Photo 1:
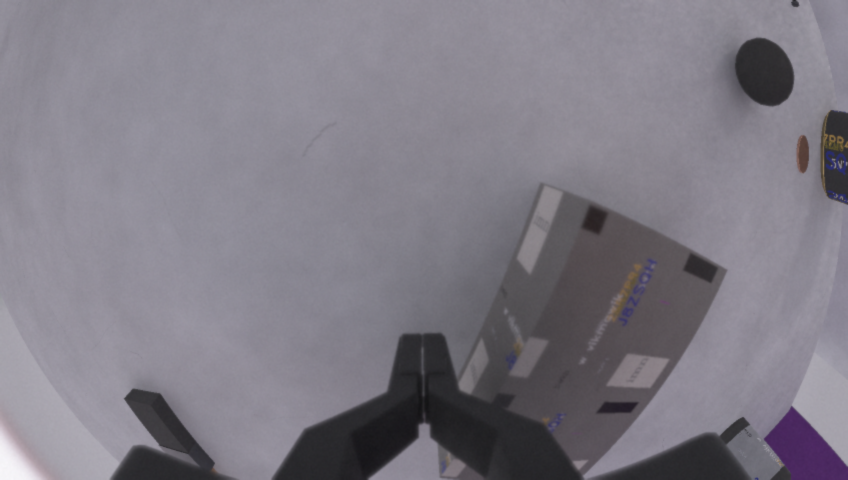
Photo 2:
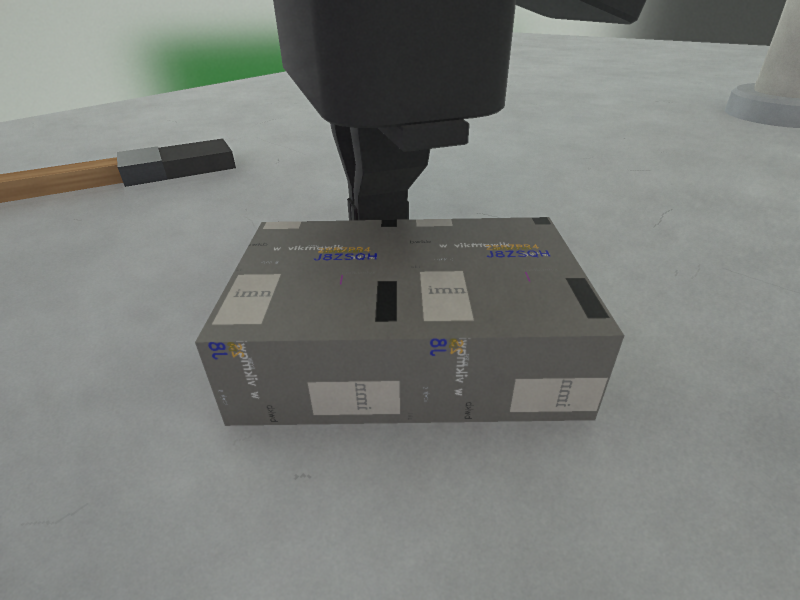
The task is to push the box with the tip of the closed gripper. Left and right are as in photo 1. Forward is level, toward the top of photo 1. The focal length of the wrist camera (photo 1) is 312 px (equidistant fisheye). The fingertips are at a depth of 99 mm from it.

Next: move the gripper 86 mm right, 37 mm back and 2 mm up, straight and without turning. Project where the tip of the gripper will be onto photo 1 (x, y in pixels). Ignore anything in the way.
(612, 407)

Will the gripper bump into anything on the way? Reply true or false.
true

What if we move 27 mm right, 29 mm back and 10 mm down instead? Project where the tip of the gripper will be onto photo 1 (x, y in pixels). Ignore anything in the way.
(486, 395)

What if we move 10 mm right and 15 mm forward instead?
(454, 324)

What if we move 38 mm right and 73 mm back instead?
(501, 464)

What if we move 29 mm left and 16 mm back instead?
(344, 391)

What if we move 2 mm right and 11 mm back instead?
(428, 383)
